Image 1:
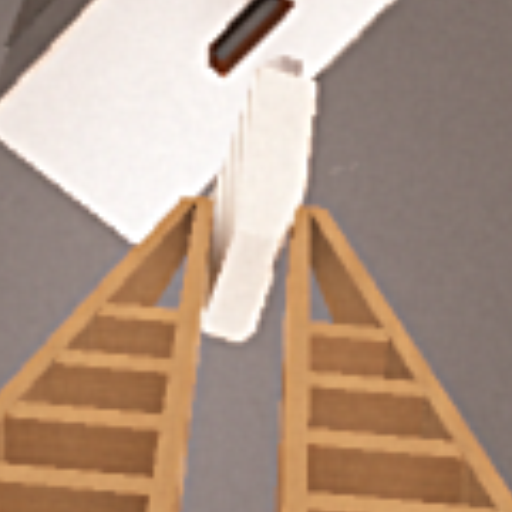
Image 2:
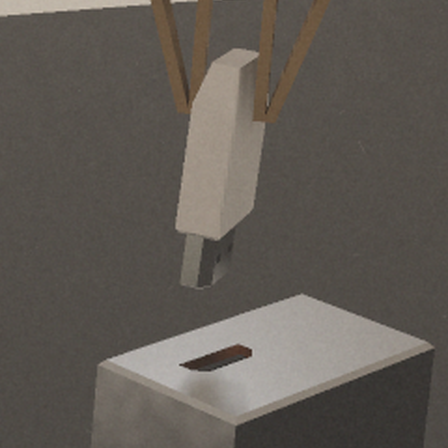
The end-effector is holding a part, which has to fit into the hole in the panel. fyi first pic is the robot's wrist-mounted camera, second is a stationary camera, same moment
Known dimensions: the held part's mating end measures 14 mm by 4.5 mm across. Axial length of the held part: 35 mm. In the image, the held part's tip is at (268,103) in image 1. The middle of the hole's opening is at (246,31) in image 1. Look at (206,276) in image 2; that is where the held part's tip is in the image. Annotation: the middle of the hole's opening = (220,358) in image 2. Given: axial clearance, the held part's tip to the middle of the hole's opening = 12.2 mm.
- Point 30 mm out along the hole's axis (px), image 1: (233,156)
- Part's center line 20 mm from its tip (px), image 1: (253,198)
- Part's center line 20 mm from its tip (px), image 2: (224,153)
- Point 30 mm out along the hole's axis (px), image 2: (237,175)
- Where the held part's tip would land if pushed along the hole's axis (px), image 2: (200,349)
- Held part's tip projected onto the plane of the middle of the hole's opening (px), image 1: (271,55)
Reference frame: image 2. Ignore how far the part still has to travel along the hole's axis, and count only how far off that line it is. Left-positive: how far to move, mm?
-3.3 mm
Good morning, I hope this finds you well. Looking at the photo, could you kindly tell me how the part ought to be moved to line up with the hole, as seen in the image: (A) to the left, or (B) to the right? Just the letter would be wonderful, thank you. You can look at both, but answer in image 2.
B
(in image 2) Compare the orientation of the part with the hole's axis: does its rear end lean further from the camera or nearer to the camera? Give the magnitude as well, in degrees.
1.4° further
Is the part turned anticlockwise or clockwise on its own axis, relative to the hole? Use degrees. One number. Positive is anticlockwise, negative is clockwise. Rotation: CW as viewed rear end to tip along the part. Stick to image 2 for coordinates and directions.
24.1
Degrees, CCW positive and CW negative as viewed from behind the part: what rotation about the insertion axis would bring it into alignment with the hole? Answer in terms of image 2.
-24.1°
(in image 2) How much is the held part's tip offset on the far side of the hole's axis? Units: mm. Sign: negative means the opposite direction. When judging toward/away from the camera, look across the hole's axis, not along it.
3.3
